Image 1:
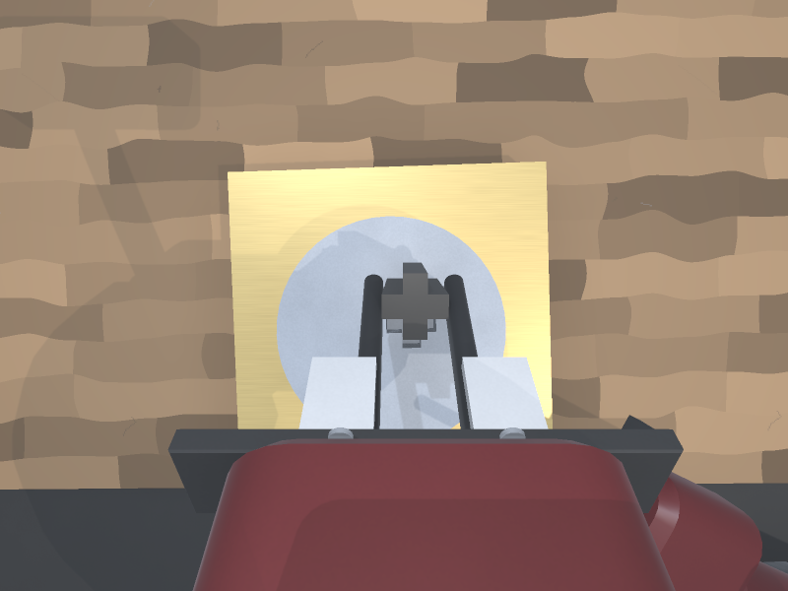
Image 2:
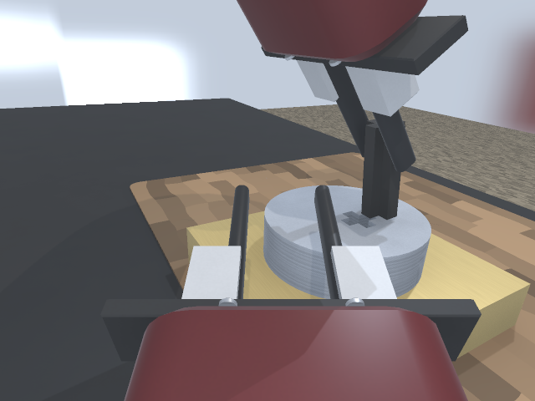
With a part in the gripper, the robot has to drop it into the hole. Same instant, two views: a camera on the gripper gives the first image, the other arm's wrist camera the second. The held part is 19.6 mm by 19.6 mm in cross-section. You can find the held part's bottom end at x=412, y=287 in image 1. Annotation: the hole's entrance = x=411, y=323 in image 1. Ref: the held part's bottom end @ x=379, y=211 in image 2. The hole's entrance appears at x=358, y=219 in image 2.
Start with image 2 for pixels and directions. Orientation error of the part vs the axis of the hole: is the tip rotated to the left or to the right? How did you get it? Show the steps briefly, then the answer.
Tip at x=379, y=211
30 mm back along its center line: x=382, y=161
If it were straight, that would be at x=387, y=160
The difference has a component of 4.6 px to the left
At about 1.96 px/mm, that's 4.6 / 1.96 = 2.3 mm
Its tail end leans asin(2.3 / 30) = 4° that way, so its tip points to the right
So: right

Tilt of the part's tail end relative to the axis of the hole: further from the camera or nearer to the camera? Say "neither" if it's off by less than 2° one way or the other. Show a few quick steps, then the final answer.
If it were straight, the part would be seen about 66° from end-on
It's seen about 63° from end-on
Its tail end leans 66 - 63 = 3° nearer to the camera, so its tip points further from the camera
So: nearer

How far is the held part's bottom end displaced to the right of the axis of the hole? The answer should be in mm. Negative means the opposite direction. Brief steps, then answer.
Tip at x=379, y=211, hole at x=358, y=219
Gap along the axis ≈ 2.1 mm
Pushed straight in, it lands at x=378, y=214
Its miss has a component of 18.8 px to the right
Scale that way ≈ 1.85 px/mm
Offset = 18.8 / 1.85 = 10.2 mm
So: +10.2

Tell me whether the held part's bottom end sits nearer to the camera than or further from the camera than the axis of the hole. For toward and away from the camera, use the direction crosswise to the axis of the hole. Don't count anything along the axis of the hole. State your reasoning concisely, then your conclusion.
Tip at x=379, y=211, hole at x=358, y=219
Gap along the axis ≈ 2.1 mm
Pushed straight in, it lands at x=378, y=214
Its miss has a component of 7.3 px further from the camera
Scale that way ≈ 0.74 px/mm
Offset = 7.3 / 0.74 = 9.9 mm
So: further
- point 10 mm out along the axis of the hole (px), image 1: x=411, y=325
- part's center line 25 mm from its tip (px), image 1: x=413, y=295
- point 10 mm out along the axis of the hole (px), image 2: x=361, y=202
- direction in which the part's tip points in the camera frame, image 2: [0.07, 0.90, 0.43]
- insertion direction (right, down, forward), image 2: [-0.03, 0.92, 0.40]
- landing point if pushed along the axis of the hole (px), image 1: x=411, y=287

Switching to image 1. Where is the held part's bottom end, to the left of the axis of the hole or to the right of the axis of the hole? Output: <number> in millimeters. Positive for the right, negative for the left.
+0.3

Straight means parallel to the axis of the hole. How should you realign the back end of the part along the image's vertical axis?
Tilt it up

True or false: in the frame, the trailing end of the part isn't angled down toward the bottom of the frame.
False
